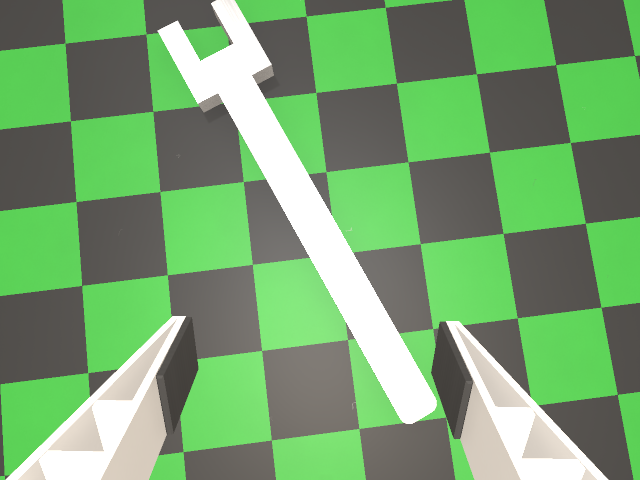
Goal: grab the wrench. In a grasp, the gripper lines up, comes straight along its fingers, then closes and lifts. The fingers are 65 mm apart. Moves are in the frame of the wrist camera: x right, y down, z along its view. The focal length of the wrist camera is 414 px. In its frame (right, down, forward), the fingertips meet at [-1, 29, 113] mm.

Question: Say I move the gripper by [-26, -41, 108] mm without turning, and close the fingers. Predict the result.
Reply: A finger hits the wrench on the way in.

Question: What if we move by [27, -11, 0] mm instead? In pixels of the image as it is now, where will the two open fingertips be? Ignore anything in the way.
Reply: [294, 301] and [533, 305]

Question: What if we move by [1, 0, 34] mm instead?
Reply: [227, 318] and [410, 321]

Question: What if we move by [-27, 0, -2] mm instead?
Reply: [92, 344] and [335, 349]

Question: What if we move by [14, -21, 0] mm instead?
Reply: [247, 266] and [486, 270]
